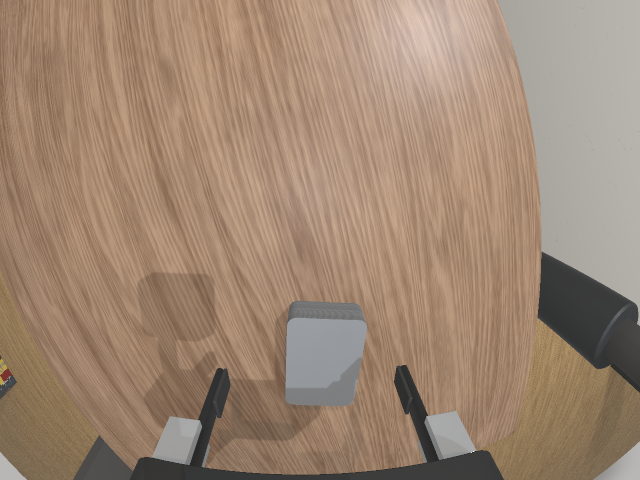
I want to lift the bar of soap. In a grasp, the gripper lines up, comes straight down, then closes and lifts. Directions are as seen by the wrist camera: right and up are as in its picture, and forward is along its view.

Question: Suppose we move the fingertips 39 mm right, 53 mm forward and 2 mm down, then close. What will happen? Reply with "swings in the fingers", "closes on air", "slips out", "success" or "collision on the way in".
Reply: collision on the way in

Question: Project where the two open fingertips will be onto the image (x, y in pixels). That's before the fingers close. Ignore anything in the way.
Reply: (303, 349) and (428, 342)

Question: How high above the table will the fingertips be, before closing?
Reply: 8 mm

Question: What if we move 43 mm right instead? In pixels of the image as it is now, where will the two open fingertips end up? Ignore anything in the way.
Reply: (305, 380) and (463, 366)

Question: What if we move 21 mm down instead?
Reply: (232, 408) and (392, 405)

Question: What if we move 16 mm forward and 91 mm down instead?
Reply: (249, 473) and (378, 471)

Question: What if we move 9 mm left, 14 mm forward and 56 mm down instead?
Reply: (229, 438) and (369, 438)

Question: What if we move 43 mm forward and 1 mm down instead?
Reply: (246, 352) and (380, 350)

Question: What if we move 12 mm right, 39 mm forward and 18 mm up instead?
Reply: (261, 328) and (400, 324)
